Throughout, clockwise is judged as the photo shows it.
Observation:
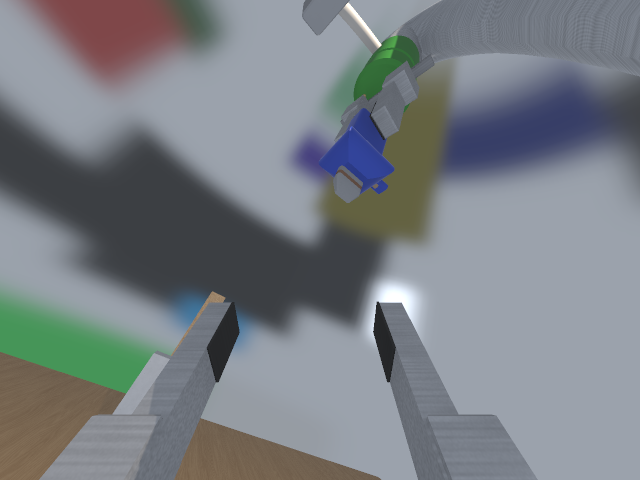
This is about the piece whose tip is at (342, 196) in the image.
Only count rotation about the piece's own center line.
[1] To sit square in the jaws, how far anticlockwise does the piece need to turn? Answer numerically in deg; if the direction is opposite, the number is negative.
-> -12
